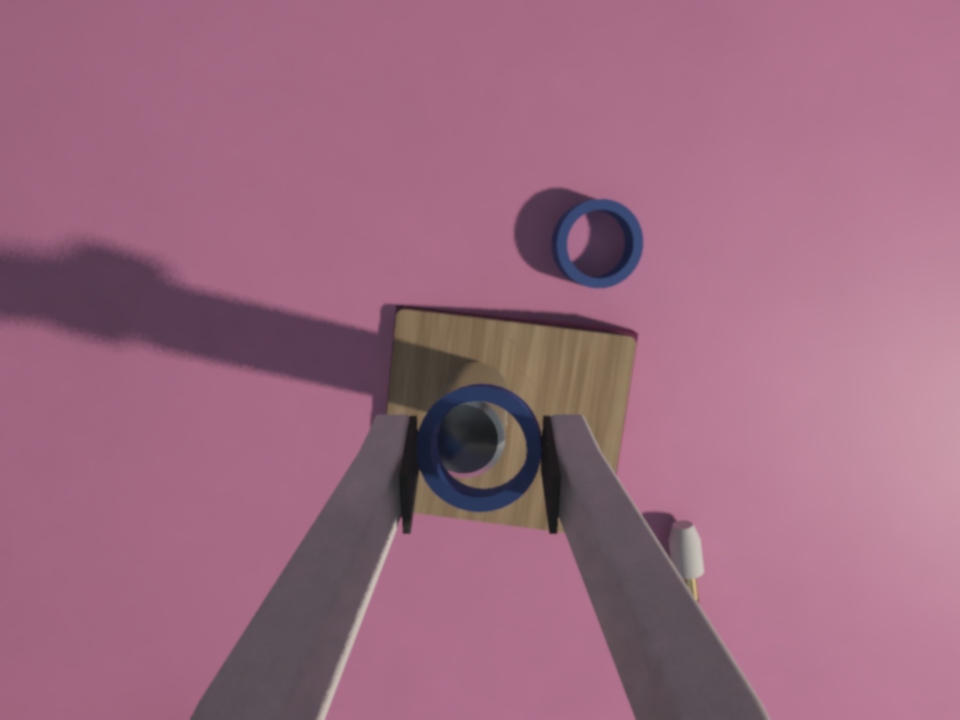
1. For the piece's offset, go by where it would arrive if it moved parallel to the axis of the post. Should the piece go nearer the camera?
No

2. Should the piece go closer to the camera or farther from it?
Farther

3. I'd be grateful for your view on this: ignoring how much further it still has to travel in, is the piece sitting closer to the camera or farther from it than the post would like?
closer

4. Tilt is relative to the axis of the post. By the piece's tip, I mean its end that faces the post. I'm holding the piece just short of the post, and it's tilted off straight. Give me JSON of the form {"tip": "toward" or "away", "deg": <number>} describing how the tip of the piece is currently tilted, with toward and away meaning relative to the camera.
{"tip": "away", "deg": 6}

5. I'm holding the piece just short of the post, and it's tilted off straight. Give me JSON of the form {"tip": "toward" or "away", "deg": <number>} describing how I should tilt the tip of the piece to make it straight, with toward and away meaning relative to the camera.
{"tip": "toward", "deg": 6}

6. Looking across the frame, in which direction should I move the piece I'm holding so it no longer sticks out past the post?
To the left.

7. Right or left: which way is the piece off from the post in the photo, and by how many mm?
Right, 6 mm

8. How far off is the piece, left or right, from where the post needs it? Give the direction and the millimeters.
6 mm right

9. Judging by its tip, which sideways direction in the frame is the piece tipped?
Right

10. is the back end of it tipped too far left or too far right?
left

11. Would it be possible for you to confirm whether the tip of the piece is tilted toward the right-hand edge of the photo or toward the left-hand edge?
It is tilted toward the right-hand edge.
